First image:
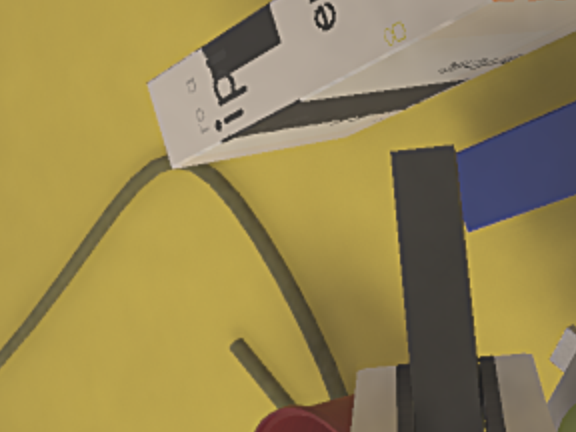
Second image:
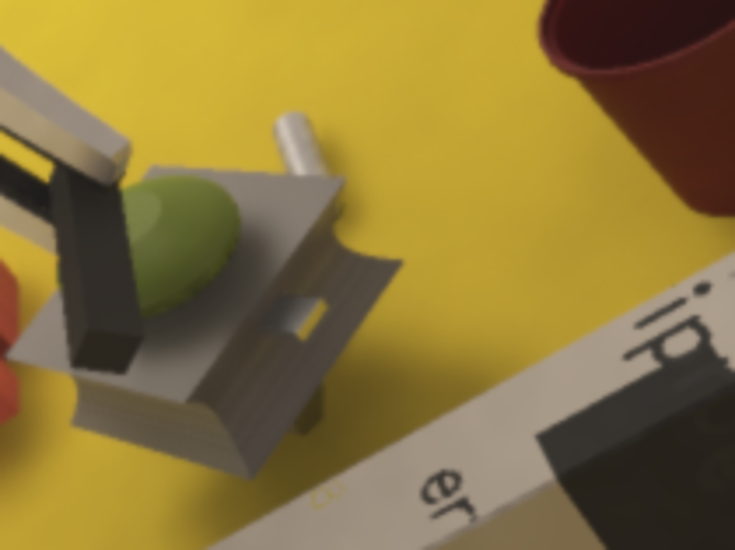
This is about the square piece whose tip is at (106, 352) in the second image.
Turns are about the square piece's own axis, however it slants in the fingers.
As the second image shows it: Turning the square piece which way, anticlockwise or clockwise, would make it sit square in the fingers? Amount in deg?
Anticlockwise, 4°

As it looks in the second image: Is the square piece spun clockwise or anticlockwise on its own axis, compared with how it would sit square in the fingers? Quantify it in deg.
Clockwise, 4°
